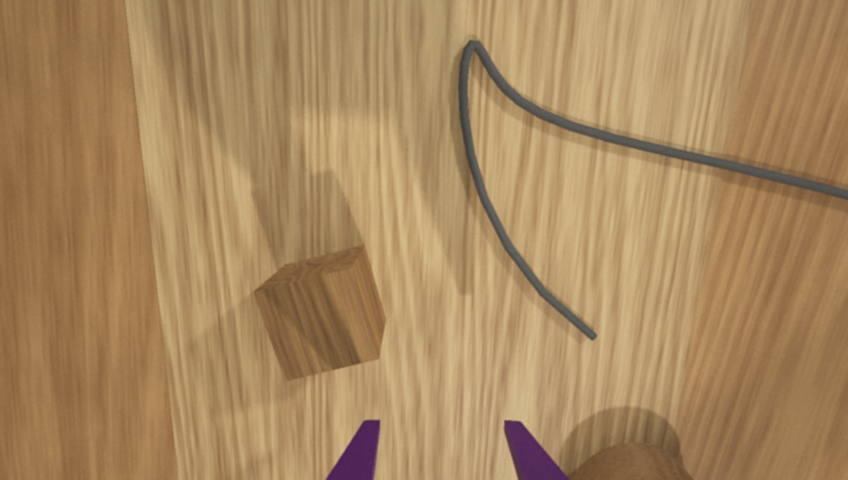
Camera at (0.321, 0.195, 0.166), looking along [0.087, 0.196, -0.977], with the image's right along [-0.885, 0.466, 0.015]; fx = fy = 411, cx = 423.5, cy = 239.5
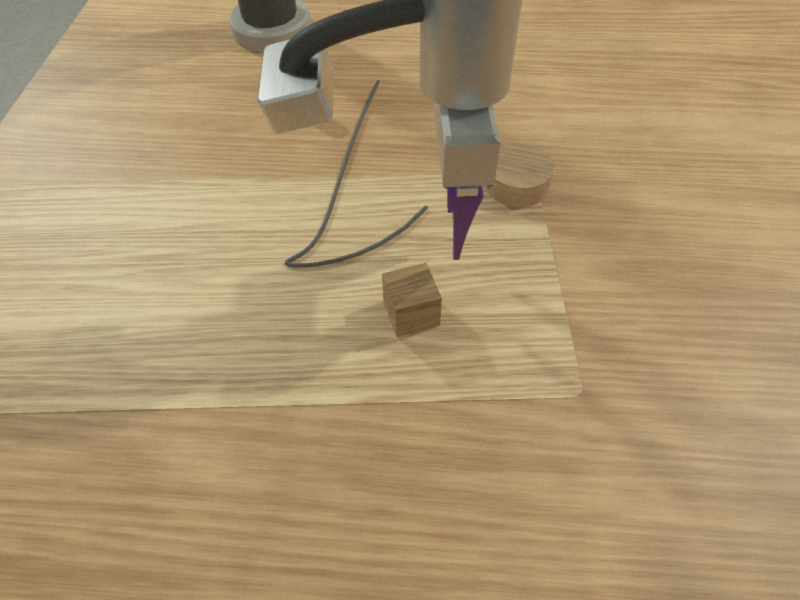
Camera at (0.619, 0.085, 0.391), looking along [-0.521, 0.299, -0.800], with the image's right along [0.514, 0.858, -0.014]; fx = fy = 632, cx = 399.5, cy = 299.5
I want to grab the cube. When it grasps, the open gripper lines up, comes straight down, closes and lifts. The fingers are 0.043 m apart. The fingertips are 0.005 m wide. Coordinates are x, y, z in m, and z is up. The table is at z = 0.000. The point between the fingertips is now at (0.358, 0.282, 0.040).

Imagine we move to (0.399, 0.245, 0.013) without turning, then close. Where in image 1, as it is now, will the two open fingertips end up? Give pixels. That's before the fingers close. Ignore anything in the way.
(252, 352) and (359, 353)

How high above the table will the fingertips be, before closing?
0.013 m

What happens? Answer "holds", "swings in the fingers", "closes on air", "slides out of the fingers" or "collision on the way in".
slides out of the fingers
